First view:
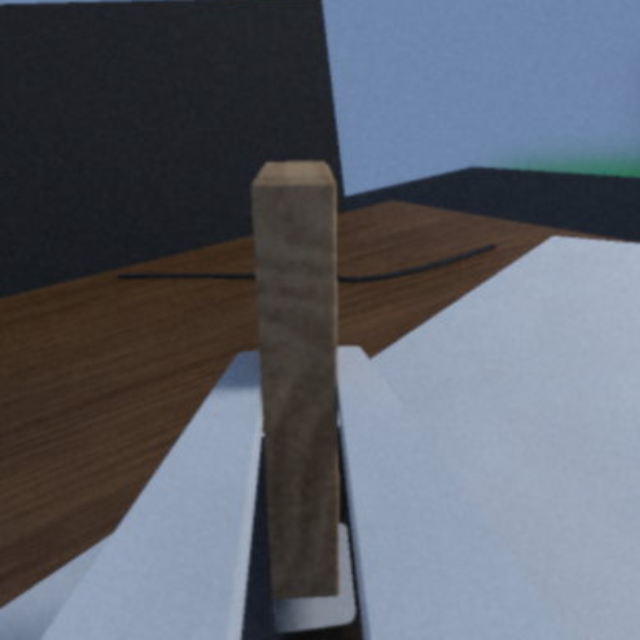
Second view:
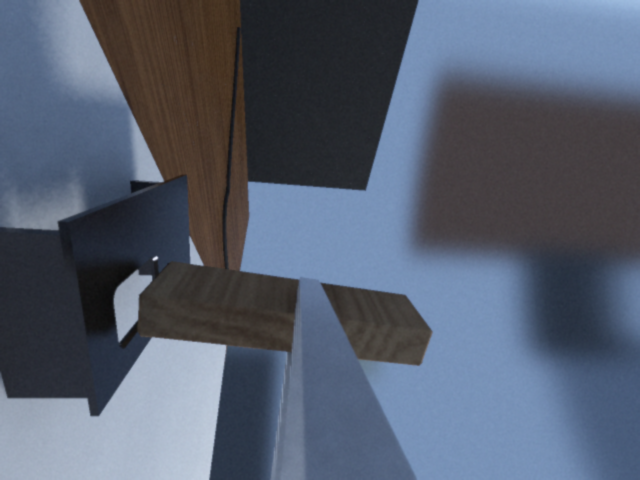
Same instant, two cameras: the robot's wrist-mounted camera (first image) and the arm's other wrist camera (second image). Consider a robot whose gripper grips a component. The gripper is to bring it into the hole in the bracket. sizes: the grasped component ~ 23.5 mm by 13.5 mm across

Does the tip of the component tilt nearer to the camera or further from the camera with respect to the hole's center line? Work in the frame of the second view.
nearer
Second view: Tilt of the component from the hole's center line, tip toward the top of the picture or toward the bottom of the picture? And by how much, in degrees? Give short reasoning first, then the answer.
Tip at (153, 294)
50 mm back along its center line: (315, 315)
If it were straight, that would be at (317, 300)
The difference has a component of 15.0 px toward the bottom of the picture
At about 3.15 px/mm, that's 15.0 / 3.15 = 4.8 mm
Its rear end leans asin(4.8 / 50) = 6° that way, so its tip points toward the top of the picture
Final answer: 6 degrees up
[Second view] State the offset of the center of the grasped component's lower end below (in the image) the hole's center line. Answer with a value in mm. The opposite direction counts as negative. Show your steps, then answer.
Tip at (153, 294), hole at (140, 297)
Gap along the axis ≈ 3.7 mm
Pushed straight in, it lands at (140, 294)
Its miss has a component of 3.2 px toward the top of the picture
Scale that way ≈ 3.39 px/mm
Offset = 3.2 / 3.39 = 0.9 mm
Final answer: -0.9
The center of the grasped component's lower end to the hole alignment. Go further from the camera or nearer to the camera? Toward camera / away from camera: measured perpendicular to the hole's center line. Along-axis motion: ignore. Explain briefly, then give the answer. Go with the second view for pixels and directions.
The second view: tip at (153, 294), hole at (140, 297)
The first view: tip at (305, 554), hole at (312, 566)
Let g be the gap along the axis, d the offset away from the second view's camera, and s the offset downward in the second view
s ≈ -0.9 mm
In the second view it looks 3.2 mm out along the axis: 0.93 g + 0.37 d = 3.2
In the first view it looks -1.1 mm across the axis (right is positive): 0.59 d + 0.81 s = -1.1
Solving: g = 3.7 mm, d = -0.6 mm
Final answer: further
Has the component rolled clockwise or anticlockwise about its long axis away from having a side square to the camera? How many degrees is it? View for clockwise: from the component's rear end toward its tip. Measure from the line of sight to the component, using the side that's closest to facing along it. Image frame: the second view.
31 degrees anticlockwise
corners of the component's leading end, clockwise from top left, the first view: (281, 517), (329, 515), (335, 597), (276, 600)
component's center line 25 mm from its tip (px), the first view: (302, 457)
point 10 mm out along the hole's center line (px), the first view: (306, 530)
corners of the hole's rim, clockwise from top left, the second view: (115, 293), (156, 255), (159, 300), (121, 348)
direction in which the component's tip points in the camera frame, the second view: [-0.97, -0.16, -0.16]
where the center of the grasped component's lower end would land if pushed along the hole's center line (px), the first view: (308, 567)
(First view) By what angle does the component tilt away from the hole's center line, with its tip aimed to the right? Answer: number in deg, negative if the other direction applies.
-6
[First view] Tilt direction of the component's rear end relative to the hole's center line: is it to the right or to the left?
right
